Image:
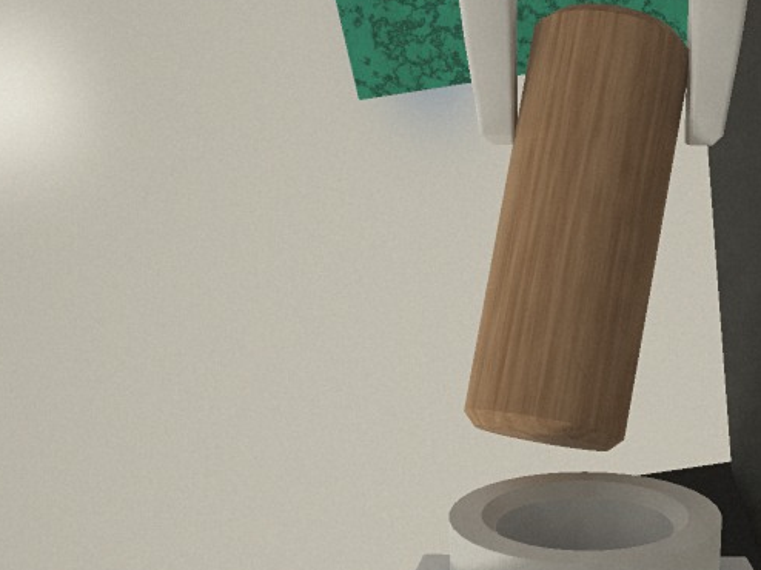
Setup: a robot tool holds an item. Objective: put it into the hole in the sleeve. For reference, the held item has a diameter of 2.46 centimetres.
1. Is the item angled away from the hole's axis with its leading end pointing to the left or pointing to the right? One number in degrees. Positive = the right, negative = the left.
-10
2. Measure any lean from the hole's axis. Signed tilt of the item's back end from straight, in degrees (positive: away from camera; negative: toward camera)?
+21°
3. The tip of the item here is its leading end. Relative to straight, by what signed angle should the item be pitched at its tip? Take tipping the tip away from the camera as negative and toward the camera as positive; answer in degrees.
-21°
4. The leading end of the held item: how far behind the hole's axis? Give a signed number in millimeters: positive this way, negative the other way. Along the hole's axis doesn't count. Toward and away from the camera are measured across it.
14.7
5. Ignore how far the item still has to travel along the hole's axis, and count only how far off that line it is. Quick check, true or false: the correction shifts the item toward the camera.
True
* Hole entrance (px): [585, 512]
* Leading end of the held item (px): [541, 438]
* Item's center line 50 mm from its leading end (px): [599, 117]
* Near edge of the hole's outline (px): [586, 545]
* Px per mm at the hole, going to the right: 7.1
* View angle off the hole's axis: 70°
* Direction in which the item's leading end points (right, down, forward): [-0.17, 0.98, -0.06]
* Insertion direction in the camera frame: [0.00, 0.96, 0.29]
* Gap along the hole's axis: 6.6 mm
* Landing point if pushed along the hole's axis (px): [541, 480]
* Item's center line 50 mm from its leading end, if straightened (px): [540, 91]
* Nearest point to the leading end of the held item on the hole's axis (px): [585, 467]
